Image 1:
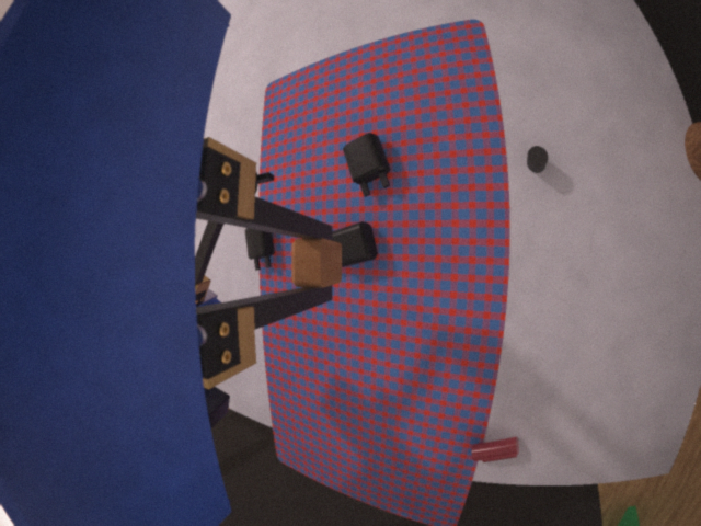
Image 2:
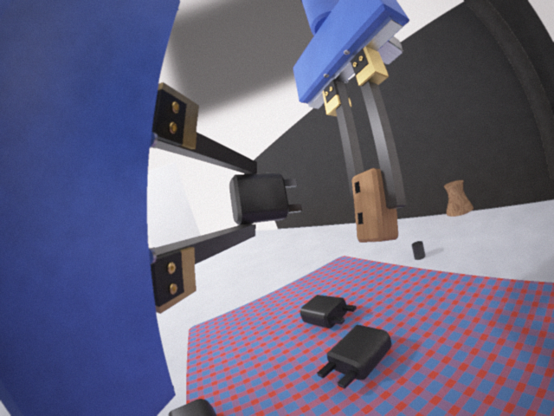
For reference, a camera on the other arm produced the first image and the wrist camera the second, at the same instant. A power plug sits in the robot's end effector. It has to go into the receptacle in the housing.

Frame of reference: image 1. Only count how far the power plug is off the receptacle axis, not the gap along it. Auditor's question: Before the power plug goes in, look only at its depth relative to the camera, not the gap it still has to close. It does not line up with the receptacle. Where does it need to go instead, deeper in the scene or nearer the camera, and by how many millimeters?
Deeper in the scene, 5 mm
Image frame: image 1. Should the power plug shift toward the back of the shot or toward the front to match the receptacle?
Toward the back
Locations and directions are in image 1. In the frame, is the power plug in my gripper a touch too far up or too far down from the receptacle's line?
up
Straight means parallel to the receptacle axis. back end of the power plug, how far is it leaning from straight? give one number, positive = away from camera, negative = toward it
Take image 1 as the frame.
+5°
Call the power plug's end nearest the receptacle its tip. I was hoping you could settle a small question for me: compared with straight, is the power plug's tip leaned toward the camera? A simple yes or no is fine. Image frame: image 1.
Yes
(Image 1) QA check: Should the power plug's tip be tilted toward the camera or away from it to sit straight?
The tip should be tilted 5° away from the camera.
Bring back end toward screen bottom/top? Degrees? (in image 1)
Toward screen top, 4°
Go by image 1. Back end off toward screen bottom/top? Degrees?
Toward screen bottom, 4°
